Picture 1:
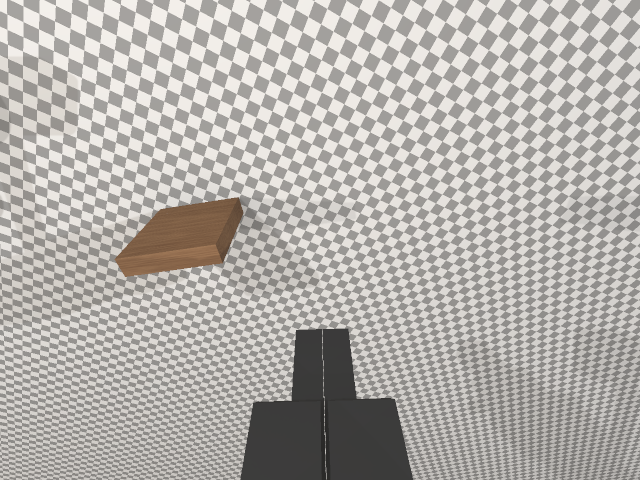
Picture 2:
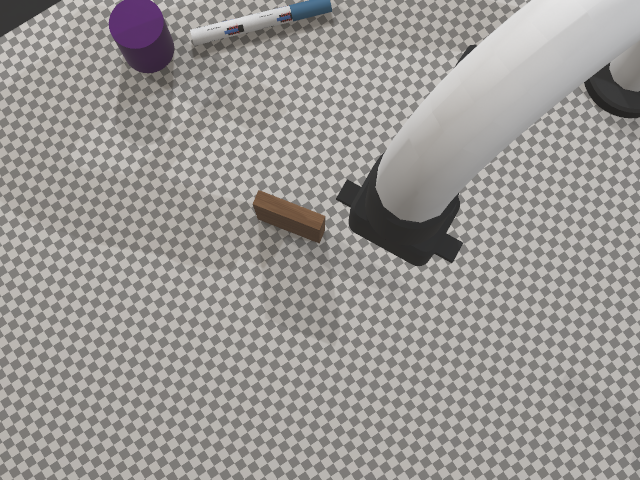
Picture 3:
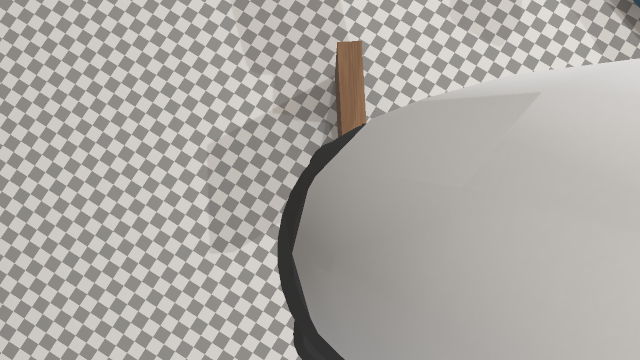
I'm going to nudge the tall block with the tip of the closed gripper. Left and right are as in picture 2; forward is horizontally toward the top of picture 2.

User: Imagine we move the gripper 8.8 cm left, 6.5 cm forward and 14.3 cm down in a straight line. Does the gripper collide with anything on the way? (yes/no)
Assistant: yes
